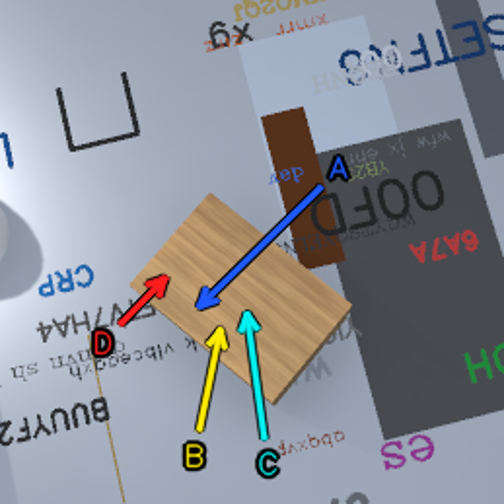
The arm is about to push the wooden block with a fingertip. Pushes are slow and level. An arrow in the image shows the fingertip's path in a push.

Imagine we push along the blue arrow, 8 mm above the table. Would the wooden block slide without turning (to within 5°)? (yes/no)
no
